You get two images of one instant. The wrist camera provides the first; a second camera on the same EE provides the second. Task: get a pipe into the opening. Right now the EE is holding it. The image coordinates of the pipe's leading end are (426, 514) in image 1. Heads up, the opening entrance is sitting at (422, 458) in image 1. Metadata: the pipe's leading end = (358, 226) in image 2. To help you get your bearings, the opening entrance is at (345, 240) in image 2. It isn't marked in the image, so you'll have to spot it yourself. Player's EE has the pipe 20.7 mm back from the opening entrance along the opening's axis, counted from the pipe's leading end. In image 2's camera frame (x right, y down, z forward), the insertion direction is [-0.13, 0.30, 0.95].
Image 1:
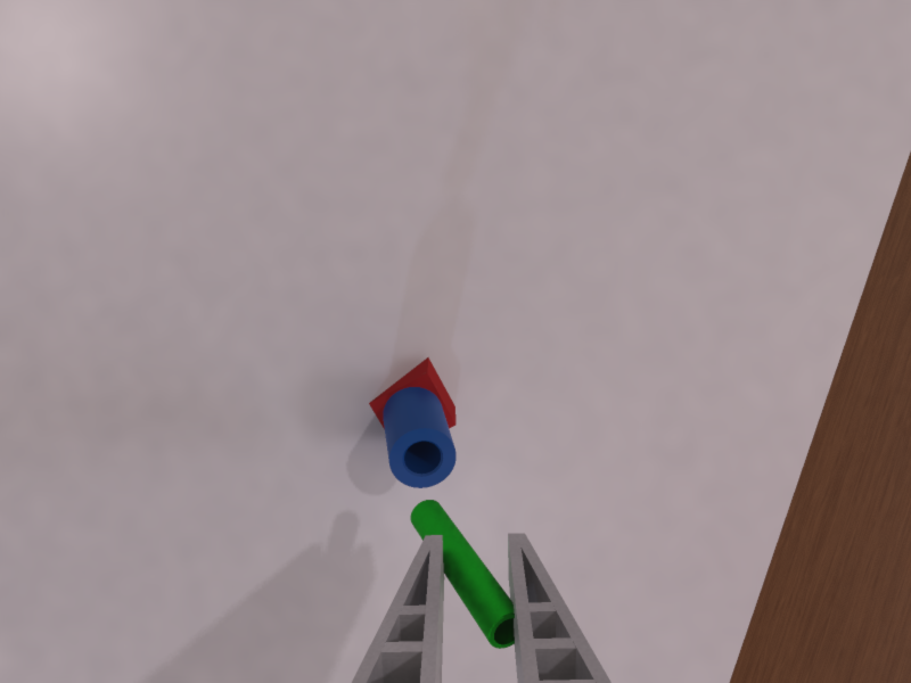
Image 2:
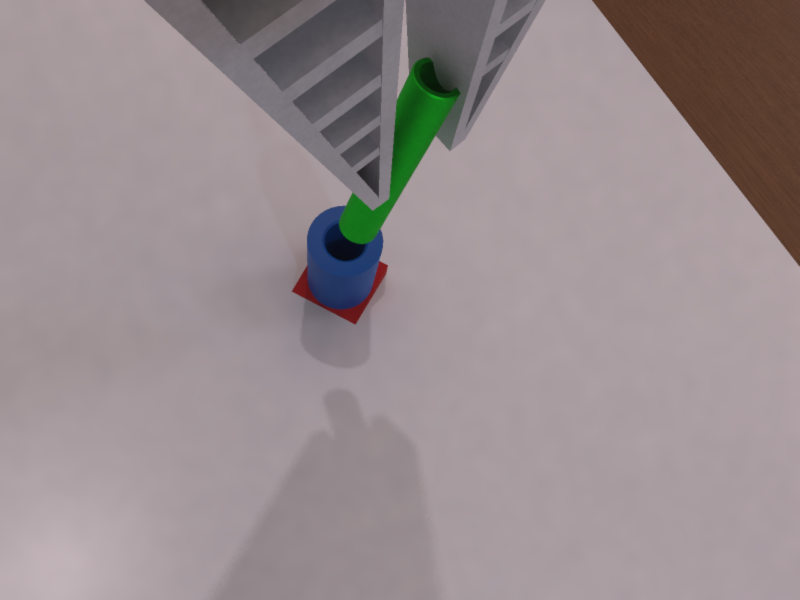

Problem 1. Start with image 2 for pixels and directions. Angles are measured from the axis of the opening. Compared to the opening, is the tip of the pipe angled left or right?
Left.
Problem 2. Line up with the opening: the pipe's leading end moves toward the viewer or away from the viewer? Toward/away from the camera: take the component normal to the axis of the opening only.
Away
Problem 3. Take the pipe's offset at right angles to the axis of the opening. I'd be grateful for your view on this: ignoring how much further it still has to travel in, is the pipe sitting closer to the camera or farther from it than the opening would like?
closer
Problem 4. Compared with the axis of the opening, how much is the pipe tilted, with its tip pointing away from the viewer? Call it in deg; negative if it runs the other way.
-10
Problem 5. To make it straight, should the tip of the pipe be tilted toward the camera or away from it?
The tip should be tilted 10° away from the camera.
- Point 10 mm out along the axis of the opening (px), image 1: (426, 476)
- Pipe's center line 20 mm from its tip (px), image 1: (456, 557)
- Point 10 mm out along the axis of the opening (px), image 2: (347, 224)
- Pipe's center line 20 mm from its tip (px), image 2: (386, 174)
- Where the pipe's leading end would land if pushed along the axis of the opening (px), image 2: (352, 259)
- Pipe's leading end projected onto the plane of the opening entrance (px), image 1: (418, 474)
